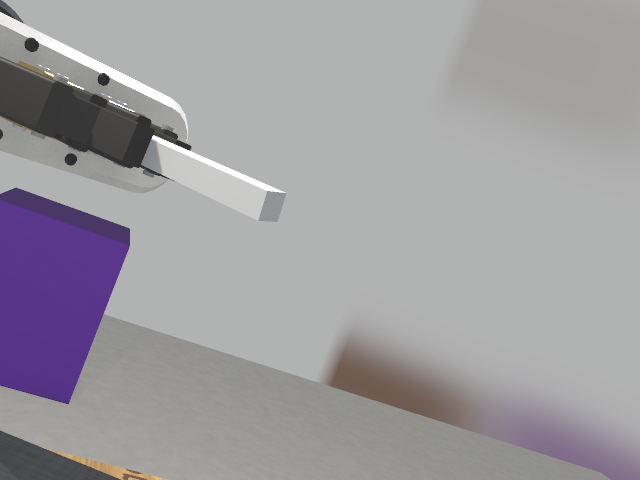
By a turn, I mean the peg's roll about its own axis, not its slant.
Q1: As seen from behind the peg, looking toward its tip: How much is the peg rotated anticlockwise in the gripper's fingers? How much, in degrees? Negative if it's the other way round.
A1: -10.0
